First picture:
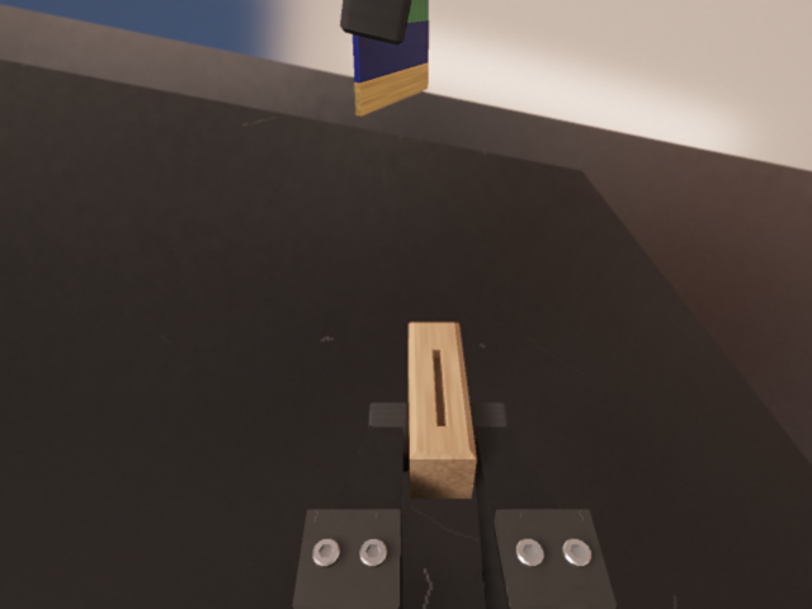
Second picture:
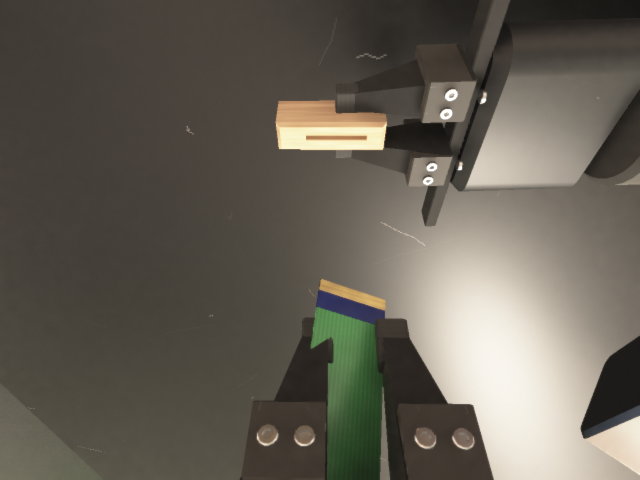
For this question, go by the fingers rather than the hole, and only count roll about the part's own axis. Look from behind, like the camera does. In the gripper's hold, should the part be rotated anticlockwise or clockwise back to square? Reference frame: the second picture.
It should be rotated anticlockwise by 23.8 degrees.
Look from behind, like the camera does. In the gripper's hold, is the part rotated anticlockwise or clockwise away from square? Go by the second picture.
It's rotated clockwise by 23.8 degrees.
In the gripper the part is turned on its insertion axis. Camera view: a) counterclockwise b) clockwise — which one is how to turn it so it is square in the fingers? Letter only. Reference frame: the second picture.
a
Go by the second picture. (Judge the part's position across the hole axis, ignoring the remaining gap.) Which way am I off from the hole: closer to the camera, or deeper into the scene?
Deeper into the scene.
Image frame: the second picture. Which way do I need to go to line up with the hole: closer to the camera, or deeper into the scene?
Closer to the camera.
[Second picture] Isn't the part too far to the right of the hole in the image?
Yes
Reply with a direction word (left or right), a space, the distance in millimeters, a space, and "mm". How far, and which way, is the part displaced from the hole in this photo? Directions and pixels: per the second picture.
right 5.1 mm
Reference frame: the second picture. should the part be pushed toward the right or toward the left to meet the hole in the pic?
toward the left
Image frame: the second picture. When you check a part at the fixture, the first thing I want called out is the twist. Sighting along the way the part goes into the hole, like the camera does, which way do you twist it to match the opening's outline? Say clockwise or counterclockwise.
counterclockwise
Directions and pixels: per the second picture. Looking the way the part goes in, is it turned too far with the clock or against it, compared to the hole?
With it
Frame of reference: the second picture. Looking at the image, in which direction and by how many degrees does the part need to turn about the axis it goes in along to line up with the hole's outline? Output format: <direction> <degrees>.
counterclockwise 23.8
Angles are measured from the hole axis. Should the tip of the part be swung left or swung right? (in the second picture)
It should be swung left.
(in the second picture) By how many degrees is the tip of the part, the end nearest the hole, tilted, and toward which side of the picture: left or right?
5.9° to the right
